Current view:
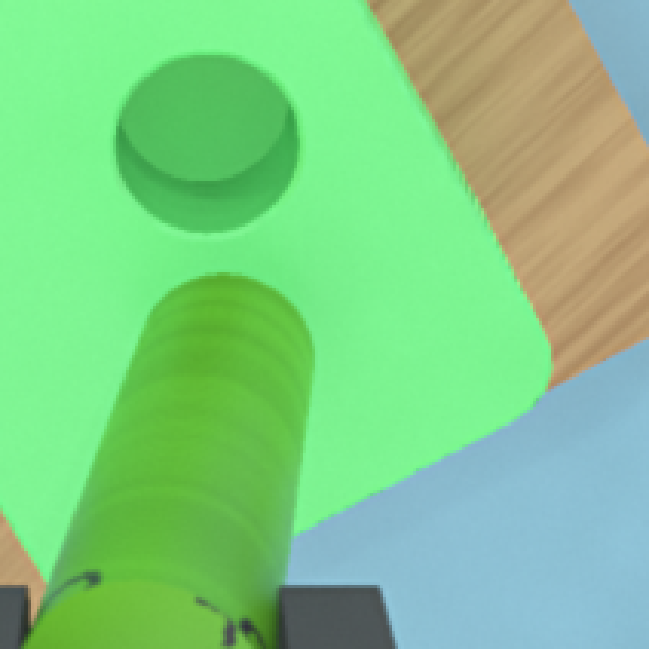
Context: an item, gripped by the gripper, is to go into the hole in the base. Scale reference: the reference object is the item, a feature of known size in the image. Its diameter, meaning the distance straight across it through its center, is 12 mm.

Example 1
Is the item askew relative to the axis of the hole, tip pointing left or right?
Right

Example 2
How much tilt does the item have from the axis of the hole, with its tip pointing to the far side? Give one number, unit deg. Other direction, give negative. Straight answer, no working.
1

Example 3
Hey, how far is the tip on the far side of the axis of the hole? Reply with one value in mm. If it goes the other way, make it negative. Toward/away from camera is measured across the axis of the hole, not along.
13.4

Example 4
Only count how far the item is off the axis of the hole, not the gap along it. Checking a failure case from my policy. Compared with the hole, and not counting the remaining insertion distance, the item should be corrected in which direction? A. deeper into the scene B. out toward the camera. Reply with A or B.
B

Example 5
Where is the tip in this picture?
(226, 358)

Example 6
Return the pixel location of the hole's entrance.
(207, 146)

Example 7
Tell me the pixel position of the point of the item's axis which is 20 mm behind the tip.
(195, 482)

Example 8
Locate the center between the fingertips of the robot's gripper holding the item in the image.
(153, 639)

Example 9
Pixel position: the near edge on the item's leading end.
(218, 273)

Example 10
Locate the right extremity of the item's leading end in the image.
(315, 354)

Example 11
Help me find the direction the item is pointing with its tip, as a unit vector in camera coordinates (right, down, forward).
[0.12, -0.18, 0.98]

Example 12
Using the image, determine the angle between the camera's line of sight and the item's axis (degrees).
21

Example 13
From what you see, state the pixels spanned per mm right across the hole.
14.7

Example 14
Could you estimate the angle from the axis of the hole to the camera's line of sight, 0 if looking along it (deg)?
16

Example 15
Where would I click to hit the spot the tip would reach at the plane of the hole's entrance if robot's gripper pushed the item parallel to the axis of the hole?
(223, 332)

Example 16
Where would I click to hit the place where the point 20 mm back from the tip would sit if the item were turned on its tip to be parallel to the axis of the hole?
(238, 485)

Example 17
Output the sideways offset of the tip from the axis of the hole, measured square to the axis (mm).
13.4
